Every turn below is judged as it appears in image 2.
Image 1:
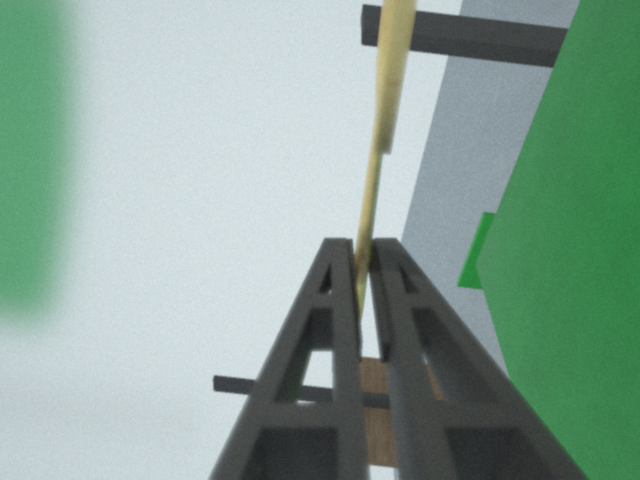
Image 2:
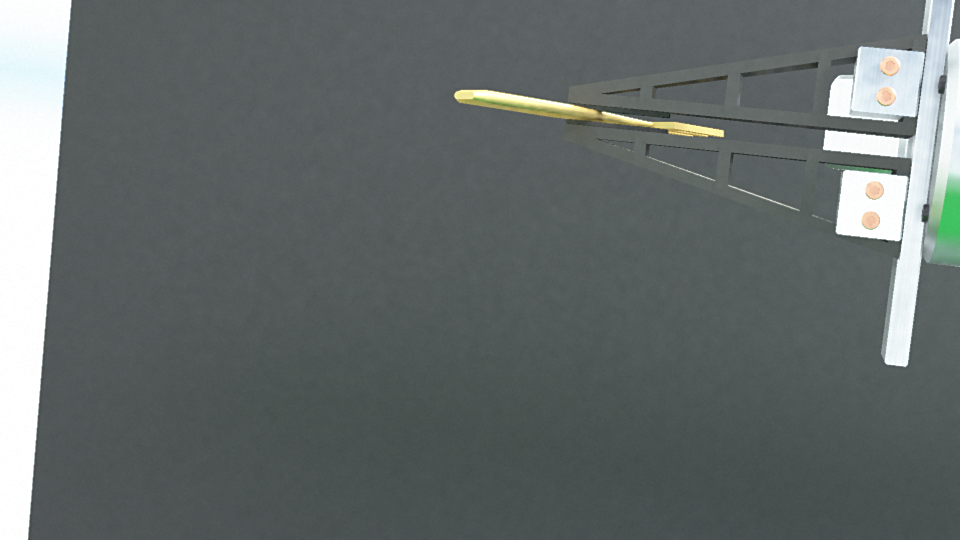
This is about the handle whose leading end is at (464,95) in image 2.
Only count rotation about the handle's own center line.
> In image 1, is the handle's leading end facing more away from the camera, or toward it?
away
